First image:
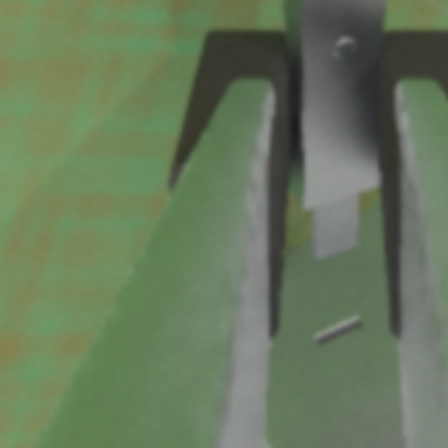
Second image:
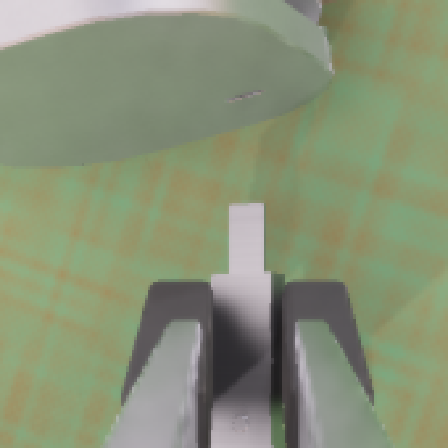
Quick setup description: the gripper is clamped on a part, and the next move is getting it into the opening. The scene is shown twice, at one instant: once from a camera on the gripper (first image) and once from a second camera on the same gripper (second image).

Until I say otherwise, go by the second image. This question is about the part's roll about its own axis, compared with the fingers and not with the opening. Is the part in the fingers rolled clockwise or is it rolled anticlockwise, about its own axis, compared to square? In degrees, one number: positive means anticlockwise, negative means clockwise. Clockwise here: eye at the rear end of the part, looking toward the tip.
26

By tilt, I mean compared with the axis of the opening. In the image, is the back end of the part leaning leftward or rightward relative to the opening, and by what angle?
Leftward, 9°

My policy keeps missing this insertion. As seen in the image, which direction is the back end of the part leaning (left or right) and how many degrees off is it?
Left, 9 degrees

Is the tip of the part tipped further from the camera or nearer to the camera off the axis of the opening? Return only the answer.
Nearer

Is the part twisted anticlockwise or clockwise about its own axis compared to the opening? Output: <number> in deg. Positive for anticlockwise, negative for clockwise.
2
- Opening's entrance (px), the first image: (339, 331)
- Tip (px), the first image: (334, 250)
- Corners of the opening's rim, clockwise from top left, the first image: (315, 336), (358, 317), (362, 325), (320, 344)
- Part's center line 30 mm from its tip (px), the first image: (334, 32)
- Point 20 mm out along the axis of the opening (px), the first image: (309, 215)
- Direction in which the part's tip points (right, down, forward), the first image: [0.00, 0.79, 0.61]
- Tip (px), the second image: (247, 204)
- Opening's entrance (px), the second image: (243, 96)
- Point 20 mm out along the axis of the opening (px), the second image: (267, 236)
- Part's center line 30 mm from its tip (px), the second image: (247, 425)
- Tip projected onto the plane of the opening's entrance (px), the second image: (229, 95)
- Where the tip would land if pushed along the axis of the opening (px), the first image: (356, 337)

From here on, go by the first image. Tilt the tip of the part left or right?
Right

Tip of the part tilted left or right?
Left
